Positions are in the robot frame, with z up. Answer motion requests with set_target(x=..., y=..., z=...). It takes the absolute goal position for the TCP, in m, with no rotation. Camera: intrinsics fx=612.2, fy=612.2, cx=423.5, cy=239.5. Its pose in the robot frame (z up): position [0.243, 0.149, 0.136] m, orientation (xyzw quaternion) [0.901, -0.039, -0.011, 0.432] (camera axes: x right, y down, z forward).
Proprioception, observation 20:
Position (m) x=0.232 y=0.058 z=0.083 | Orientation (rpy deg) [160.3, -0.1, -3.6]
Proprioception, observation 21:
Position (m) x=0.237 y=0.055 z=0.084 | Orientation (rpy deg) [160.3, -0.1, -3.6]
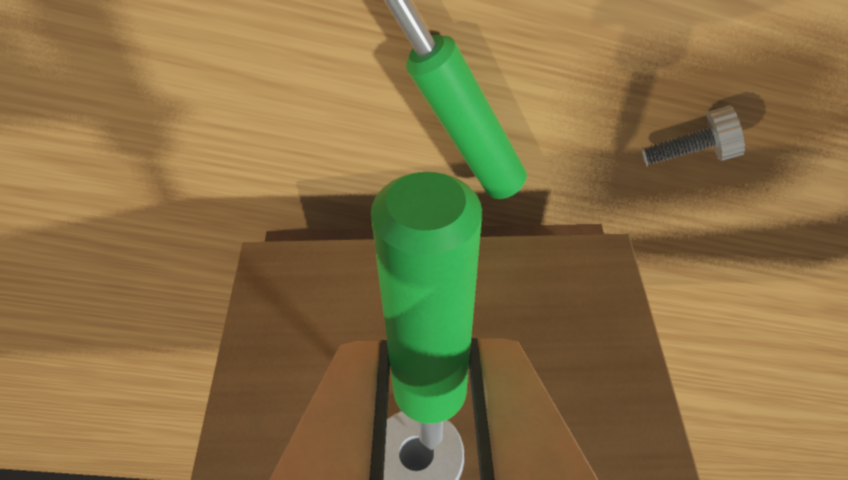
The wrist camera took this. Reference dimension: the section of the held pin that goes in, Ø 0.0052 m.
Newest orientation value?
[160.3, -0.1, -3.6]
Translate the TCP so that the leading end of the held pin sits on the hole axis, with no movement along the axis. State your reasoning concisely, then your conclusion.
Now at x=0.237 y=0.055 z=0.084
Move by x=-0.003 y=0.000 z=0.001
x: 0.237 - 0.003 = 0.234
y: 0.055 + 0.000 = 0.055
z: 0.084 + 0.001 = 0.085
So: set_target(x=0.234, y=0.055, z=0.085)
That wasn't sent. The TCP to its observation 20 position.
set_target(x=0.232, y=0.058, z=0.083)
